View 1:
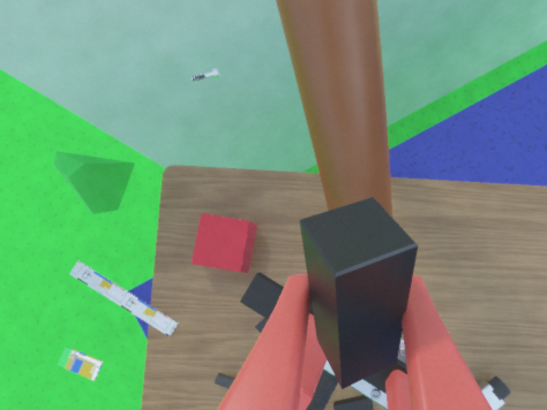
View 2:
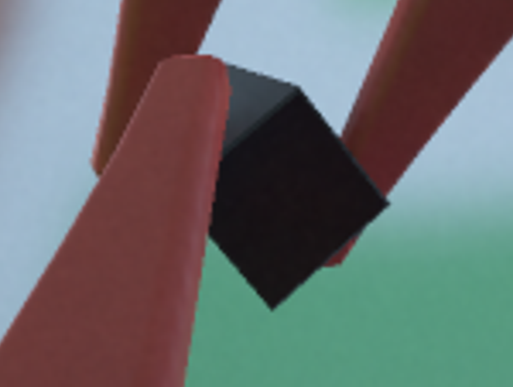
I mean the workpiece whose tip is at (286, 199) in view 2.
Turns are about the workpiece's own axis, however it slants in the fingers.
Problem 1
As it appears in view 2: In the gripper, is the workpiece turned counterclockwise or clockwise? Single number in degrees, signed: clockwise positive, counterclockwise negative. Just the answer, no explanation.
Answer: 27.2
